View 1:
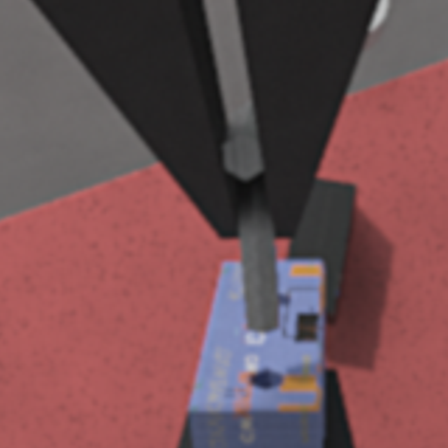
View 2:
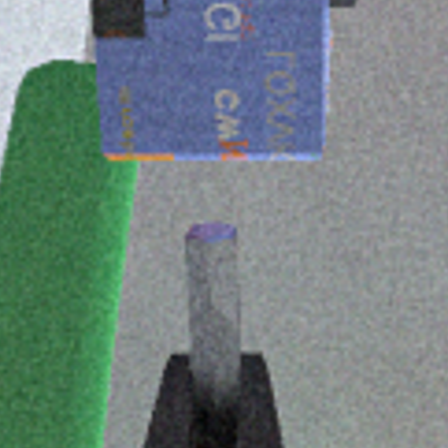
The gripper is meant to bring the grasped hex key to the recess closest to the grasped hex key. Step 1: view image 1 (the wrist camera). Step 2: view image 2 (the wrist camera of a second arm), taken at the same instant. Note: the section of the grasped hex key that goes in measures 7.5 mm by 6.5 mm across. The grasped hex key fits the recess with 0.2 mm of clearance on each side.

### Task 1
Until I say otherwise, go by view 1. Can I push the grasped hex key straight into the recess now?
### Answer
Yes. It's lined up and straight, so guide it straight in.
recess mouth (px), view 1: (267, 377)
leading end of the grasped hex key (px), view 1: (263, 326)
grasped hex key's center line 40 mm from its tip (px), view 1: (250, 119)
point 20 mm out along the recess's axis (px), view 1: (261, 290)
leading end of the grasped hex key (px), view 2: (211, 229)
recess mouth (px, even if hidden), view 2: (207, 138)
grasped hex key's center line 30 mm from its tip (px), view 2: (219, 432)
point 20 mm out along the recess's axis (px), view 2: (213, 285)
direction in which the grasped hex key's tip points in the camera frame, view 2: [0.00, -0.93, -0.37]
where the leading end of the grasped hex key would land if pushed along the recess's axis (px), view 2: (207, 138)
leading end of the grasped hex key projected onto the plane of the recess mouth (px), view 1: (267, 377)
